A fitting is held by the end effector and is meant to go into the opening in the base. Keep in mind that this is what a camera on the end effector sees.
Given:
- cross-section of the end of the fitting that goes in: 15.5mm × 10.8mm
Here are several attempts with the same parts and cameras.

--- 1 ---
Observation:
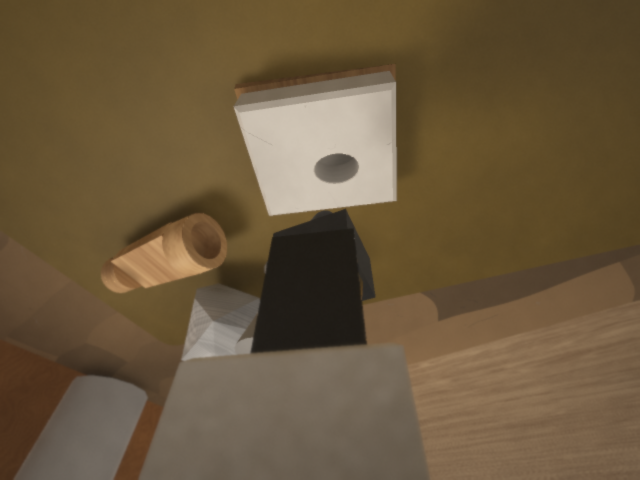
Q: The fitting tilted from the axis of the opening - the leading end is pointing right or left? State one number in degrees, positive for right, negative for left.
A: 0

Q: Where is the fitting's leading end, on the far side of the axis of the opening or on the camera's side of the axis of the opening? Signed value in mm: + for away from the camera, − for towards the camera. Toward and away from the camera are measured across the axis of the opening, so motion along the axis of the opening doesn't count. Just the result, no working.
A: 1

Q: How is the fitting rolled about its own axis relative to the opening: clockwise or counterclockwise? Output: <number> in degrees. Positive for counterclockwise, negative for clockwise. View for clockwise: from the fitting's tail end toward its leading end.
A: 15
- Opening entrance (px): (336, 168)
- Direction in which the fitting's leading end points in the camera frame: [0.00, -0.64, 0.77]

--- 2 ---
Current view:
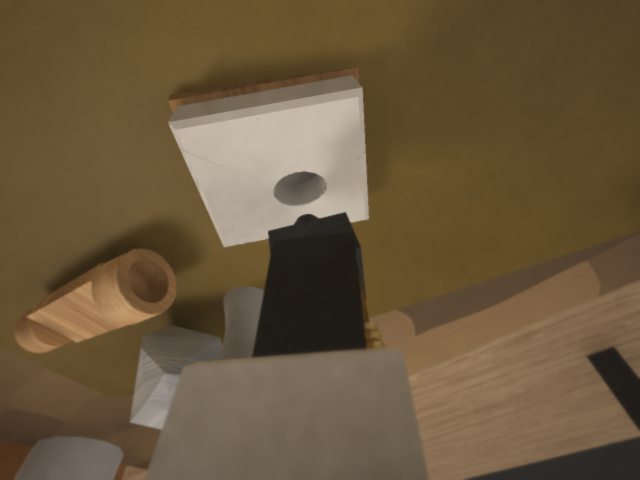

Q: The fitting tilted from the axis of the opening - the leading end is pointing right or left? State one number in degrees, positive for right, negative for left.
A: -3

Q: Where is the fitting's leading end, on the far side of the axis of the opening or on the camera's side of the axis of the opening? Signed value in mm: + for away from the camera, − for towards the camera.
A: 6

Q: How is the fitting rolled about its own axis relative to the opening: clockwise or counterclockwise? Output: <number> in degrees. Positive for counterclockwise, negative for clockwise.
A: 1
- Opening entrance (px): (300, 189)
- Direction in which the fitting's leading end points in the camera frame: [-0.20, -0.61, 0.77]
